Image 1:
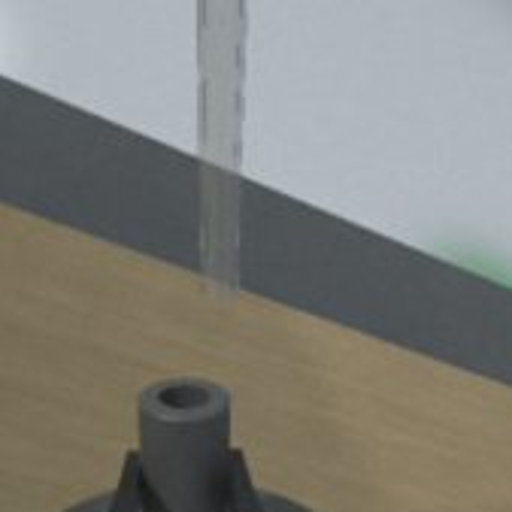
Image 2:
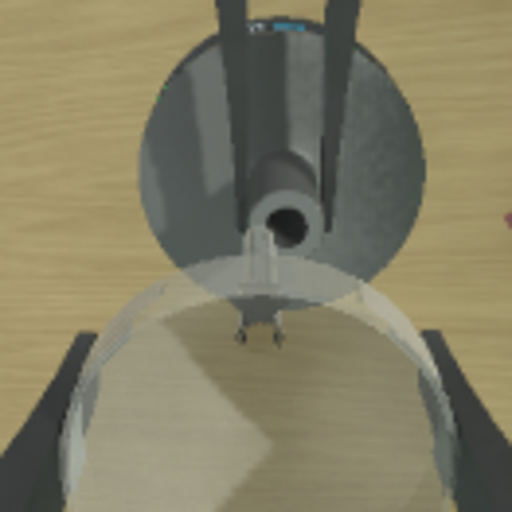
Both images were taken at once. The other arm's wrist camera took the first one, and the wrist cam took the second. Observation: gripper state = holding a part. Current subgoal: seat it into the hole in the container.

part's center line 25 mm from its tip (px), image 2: (259, 291)
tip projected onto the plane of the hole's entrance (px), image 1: (218, 407)
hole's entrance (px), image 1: (184, 396)
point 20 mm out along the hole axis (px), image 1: (182, 270)
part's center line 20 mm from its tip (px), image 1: (220, 146)
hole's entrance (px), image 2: (286, 227)
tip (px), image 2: (259, 238)
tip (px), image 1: (219, 296)
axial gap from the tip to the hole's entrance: 17 mm
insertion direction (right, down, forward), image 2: [-0.04, -0.42, 0.91]

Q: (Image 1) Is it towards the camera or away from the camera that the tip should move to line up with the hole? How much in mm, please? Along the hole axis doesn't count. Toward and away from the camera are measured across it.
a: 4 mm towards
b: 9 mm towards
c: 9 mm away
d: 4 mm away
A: d

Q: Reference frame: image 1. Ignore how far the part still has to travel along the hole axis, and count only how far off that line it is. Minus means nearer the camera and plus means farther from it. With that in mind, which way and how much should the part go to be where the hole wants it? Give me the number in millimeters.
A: +4 mm
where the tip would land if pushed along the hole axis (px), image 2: (259, 208)

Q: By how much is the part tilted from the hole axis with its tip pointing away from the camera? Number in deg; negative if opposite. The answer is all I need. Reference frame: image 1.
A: 0
